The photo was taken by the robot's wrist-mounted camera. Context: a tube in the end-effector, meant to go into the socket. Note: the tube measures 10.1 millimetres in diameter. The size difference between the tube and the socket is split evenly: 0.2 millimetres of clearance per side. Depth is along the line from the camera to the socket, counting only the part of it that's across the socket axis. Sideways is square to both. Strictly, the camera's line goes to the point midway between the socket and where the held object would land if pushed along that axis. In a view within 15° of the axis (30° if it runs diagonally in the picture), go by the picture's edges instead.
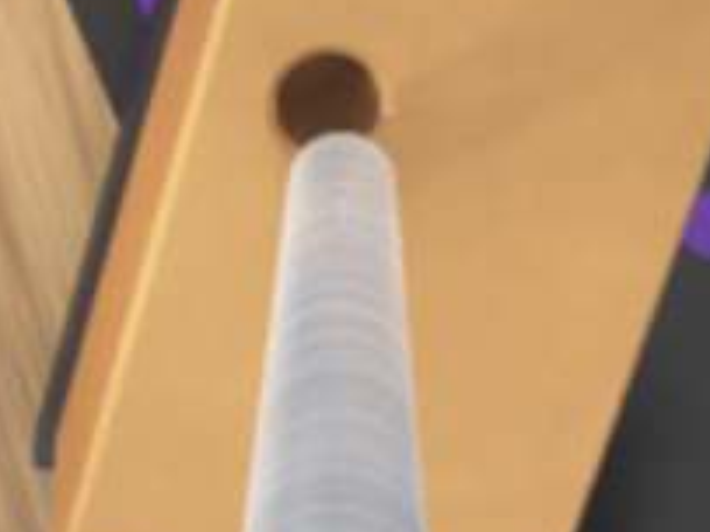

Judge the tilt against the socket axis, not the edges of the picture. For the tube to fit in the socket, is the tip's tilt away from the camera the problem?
Yes
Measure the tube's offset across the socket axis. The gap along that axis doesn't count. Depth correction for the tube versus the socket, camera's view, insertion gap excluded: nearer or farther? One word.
nearer
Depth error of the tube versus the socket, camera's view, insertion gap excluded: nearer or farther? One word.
farther
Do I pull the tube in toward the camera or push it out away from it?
Pull it in toward the camera, 7 mm.
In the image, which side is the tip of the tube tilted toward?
Right
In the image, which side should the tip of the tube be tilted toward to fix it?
Left
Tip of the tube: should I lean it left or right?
Left.
